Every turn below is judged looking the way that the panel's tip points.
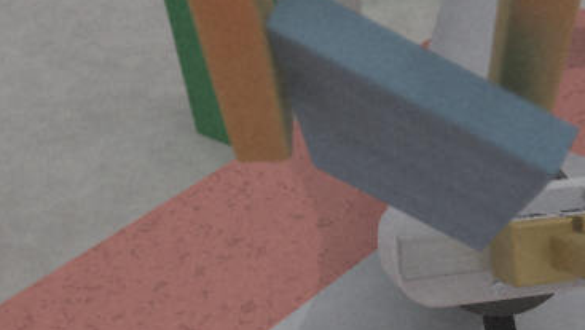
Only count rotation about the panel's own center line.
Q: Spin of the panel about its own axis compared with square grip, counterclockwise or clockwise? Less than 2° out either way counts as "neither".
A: clockwise
